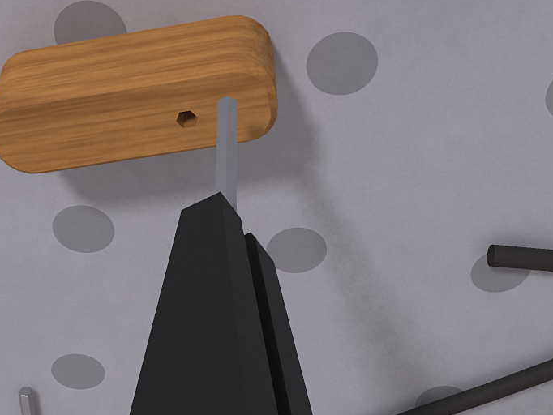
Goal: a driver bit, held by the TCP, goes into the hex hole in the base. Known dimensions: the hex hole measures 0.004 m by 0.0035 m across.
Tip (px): (227, 104)
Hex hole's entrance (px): (187, 119)
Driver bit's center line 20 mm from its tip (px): (226, 183)
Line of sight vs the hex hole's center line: 33°
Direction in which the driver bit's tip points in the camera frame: [0.01, -0.74, 0.67]
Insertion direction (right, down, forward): [0.00, -0.69, 0.73]
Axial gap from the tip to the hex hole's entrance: 8.1 mm
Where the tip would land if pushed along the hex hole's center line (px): (227, 79)
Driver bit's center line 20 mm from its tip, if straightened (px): (227, 175)

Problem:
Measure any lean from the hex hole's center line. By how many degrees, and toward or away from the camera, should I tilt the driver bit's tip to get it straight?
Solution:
5 degrees, away from the camera.

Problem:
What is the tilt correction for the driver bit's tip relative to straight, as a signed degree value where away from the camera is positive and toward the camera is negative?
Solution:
+5°

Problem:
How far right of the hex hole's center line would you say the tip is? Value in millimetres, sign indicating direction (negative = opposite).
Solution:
7.0

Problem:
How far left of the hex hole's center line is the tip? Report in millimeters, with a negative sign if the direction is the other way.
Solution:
-7.0

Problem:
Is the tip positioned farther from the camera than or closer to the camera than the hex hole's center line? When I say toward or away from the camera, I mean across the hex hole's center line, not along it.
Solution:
Closer

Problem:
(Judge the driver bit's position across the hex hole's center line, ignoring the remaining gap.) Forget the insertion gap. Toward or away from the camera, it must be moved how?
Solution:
Away from the camera

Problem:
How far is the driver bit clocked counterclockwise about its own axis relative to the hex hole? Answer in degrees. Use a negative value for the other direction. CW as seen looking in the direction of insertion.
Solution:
20
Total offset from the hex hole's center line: 11.1 mm
